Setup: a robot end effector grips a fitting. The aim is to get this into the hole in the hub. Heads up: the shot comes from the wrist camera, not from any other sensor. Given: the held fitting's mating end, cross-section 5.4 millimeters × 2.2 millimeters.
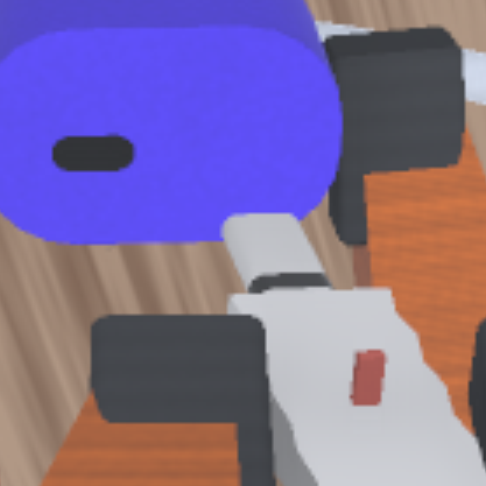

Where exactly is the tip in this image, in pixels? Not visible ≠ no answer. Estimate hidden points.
(259, 227)

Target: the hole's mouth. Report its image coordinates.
(93, 153)

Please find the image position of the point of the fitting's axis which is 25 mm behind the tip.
(359, 429)

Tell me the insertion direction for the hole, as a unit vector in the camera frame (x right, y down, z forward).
[-0.05, -0.40, 0.91]

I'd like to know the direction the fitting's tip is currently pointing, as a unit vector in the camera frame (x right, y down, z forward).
[-0.19, -0.45, 0.87]

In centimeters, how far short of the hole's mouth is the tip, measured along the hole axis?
1.12 cm

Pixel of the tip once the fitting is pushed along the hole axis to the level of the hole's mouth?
(244, 161)

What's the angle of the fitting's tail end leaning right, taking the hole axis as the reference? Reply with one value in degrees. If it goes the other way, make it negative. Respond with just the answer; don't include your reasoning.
7

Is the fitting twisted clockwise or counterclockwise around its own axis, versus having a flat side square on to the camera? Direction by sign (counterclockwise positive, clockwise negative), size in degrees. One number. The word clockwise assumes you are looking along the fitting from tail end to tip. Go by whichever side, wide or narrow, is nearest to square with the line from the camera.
-27

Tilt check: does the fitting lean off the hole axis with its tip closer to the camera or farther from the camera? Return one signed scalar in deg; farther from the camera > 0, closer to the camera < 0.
-4

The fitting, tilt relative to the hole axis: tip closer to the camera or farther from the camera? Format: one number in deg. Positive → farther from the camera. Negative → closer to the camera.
-4

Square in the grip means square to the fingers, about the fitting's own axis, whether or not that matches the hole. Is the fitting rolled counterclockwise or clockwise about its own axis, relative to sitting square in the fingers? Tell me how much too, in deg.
clockwise, 3°

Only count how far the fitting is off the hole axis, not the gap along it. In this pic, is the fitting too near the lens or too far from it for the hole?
Too far
